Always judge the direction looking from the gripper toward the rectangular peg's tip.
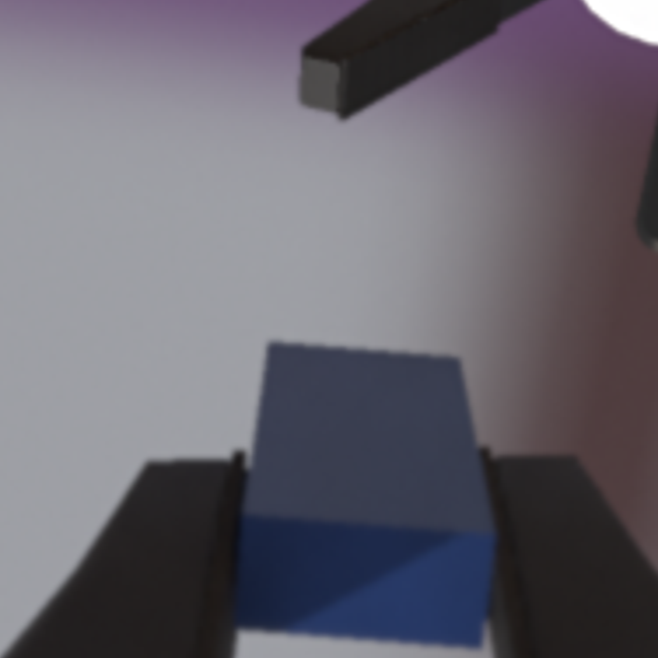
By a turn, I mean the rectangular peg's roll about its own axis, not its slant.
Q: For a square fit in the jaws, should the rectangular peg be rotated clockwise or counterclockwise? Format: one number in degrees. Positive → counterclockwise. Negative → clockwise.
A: 6

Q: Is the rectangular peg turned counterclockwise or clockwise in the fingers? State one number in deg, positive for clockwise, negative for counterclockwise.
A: 6
